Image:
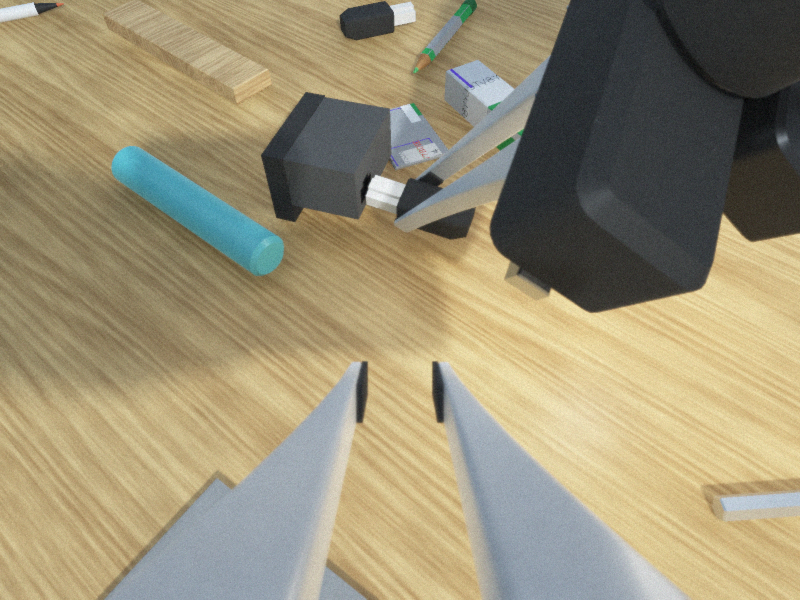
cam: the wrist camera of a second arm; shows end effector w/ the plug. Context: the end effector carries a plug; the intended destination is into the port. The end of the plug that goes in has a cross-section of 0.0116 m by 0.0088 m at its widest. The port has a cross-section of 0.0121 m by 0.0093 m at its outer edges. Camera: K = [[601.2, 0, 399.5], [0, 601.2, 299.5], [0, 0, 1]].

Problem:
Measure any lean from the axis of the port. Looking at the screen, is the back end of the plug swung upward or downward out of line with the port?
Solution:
downward

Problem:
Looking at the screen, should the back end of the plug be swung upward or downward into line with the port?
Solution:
upward
